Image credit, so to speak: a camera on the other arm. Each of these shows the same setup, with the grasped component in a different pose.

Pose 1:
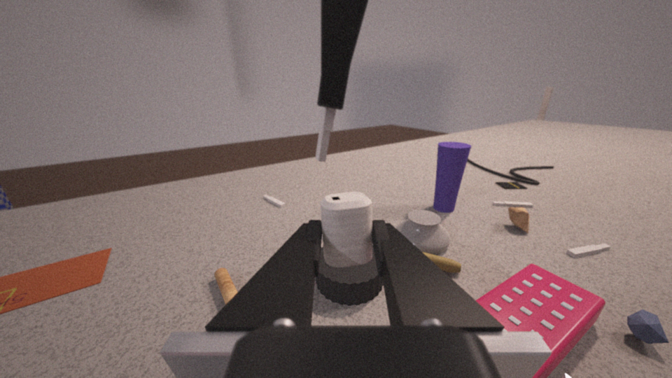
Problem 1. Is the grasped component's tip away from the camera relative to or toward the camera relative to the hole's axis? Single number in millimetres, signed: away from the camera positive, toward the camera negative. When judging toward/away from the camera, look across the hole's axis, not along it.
-4.8

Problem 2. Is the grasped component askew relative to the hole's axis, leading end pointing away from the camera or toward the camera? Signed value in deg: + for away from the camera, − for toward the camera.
6
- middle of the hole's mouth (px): (335, 198)
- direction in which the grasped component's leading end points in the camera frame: [-0.17, 0.92, 0.35]

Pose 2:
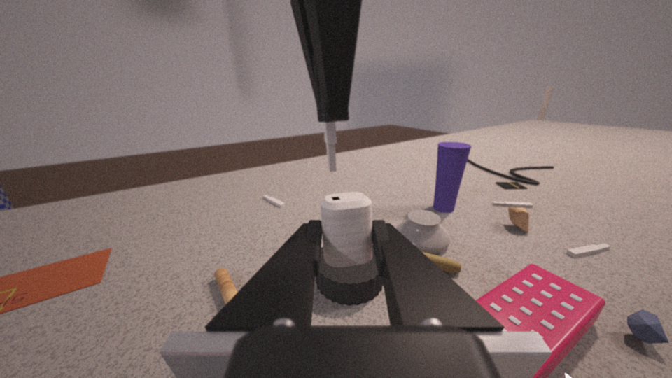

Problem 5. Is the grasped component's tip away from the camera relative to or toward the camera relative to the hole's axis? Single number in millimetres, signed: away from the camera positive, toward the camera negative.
2.8

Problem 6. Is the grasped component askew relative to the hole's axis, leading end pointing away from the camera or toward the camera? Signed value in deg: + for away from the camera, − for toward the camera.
10
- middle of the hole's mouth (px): (335, 198)
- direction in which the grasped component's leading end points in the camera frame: [0.05, 0.90, 0.43]

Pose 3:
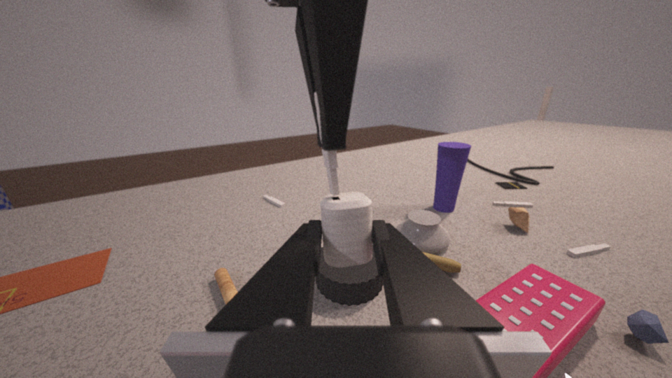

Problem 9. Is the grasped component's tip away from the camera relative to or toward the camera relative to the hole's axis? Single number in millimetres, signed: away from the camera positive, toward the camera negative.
1.9

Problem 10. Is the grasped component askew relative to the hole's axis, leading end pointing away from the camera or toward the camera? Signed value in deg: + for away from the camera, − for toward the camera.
4
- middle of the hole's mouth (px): (335, 198)
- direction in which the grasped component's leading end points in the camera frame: [0.12, 0.93, 0.33]

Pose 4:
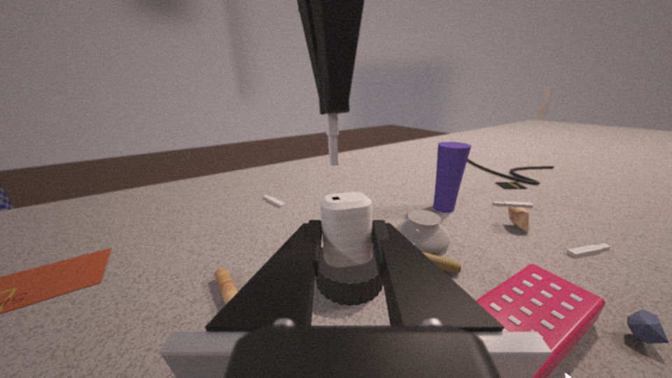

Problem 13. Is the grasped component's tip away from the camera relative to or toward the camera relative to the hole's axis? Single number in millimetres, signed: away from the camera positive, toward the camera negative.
0.0

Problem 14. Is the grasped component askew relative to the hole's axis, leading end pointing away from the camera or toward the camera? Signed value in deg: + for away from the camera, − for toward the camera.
0
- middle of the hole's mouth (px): (335, 198)
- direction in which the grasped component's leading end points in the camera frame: [0.05, 0.96, 0.27]

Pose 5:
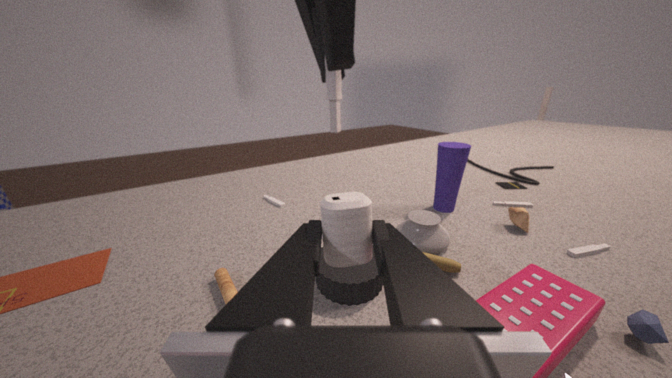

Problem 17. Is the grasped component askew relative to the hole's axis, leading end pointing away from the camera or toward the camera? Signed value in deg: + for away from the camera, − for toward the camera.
6
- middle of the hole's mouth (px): (335, 198)
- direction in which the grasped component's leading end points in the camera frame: [0.04, 0.93, 0.37]

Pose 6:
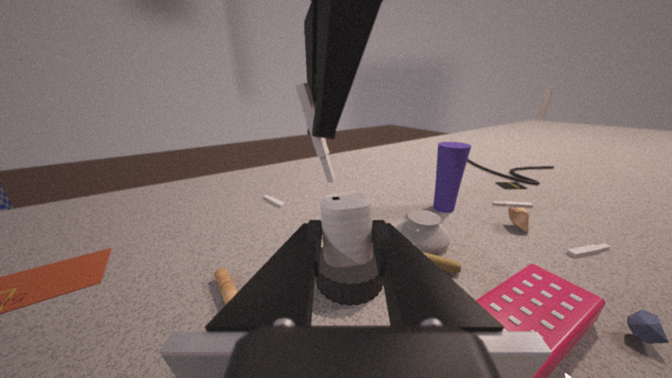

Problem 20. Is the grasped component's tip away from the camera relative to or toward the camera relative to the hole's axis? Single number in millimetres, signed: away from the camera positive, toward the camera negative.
7.3

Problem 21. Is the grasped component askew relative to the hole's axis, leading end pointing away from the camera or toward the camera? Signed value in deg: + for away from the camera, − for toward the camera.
2
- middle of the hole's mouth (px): (335, 198)
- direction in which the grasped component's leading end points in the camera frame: [0.28, 0.91, 0.30]

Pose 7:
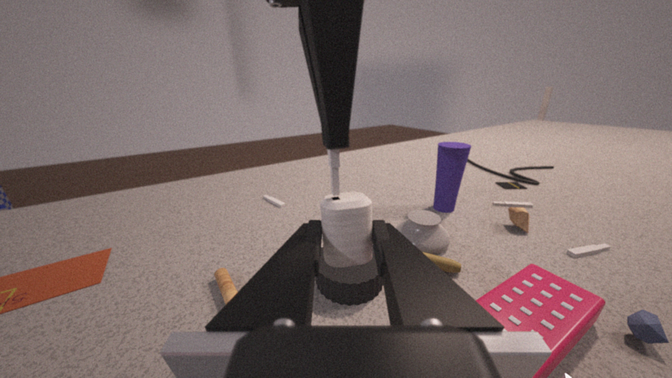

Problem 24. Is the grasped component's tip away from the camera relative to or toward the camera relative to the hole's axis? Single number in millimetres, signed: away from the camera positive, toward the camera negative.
0.0

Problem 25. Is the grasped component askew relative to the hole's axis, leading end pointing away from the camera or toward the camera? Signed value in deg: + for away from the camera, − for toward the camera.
0
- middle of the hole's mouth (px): (335, 198)
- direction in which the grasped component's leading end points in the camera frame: [0.05, 0.96, 0.27]

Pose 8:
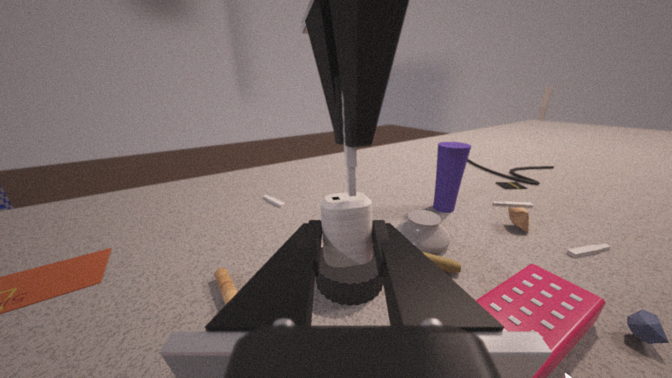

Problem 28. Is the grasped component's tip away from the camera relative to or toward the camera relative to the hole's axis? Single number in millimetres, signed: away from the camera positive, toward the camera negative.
-5.0

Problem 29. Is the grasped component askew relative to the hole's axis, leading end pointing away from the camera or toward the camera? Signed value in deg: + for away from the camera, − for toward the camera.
0
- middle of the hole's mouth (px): (335, 198)
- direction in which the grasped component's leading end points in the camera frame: [0.05, 0.96, 0.27]
